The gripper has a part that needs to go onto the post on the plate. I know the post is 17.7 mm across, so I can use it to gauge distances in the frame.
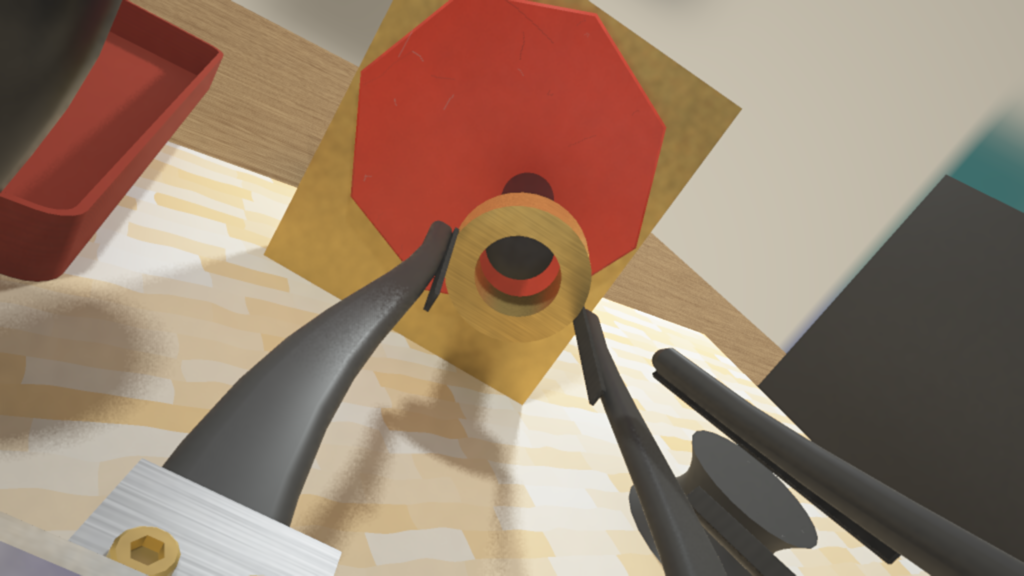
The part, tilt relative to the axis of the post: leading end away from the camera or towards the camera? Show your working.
Leading end at [520, 259]
10 mm back along its center line: [518, 273]
If it were straight, that would be at [518, 271]
The difference has a component of 1.5 px away from the camera
At about 4.0 px/mm, that's 1.5 / 4.0 = 0.4 mm
Its back end leans asin(0.4 / 10) = 2° that way, so its leading end points towards the camera
Final answer: Towards

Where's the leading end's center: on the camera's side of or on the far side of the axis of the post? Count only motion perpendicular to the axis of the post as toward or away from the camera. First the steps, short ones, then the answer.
Leading end at [520, 259], post at [520, 247]
Gap along the axis ≈ 2.5 mm
Pushed straight on, it lands at [520, 256]
Its miss has a component of 8.9 px away from the camera
Scale that way ≈ 3.77 px/mm
Offset = 8.9 / 3.77 = 2.4 mm
Final answer: Far side

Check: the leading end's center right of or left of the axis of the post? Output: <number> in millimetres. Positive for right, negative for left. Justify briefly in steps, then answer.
Leading end at [520, 259], post at [520, 247]
Gap along the axis ≈ 2.5 mm
Pushed straight on, it lands at [520, 256]
Its miss has a component of 1.8 px right
Scale that way ≈ 3.94 px/mm
Offset = 1.8 / 3.94 = 0.5 mm
Final answer: 0.5
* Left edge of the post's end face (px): [485, 241]
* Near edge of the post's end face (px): [525, 213]
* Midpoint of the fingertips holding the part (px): [516, 273]
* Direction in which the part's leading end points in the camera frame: [0.05, -0.38, 0.92]
